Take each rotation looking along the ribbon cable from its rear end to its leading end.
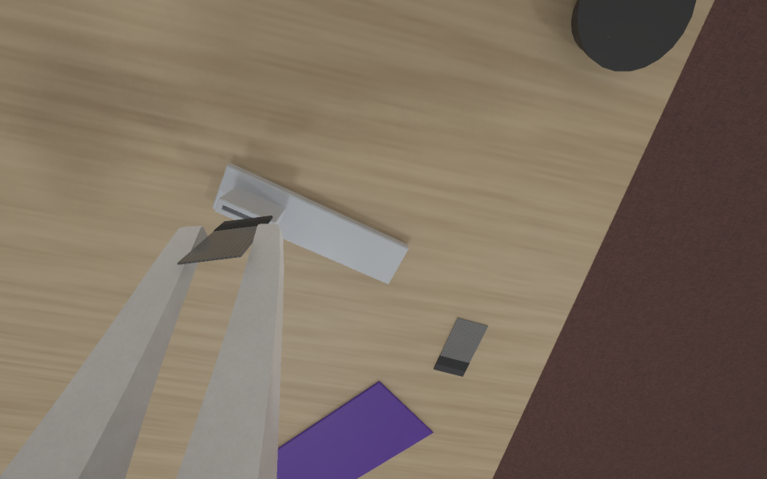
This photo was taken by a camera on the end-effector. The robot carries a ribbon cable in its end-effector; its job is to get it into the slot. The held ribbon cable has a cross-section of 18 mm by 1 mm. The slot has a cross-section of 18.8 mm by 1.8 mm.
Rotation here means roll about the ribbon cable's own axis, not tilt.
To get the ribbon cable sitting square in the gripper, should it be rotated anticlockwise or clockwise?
Clockwise
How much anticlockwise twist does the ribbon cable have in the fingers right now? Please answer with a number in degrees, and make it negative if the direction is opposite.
6
